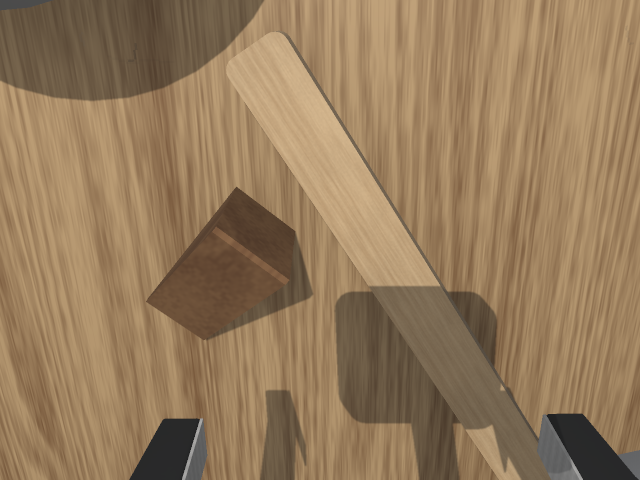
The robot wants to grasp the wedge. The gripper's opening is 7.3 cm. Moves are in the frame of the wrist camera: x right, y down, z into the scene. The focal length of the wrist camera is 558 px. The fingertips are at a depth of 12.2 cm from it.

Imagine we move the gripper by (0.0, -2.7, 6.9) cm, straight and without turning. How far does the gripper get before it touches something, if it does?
About 6.0 cm

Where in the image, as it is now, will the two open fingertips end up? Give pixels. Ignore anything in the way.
(247, 285) and (459, 282)

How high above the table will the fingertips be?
1.2 cm

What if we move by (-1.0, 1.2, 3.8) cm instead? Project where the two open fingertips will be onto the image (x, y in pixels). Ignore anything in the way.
(197, 433) and (451, 429)
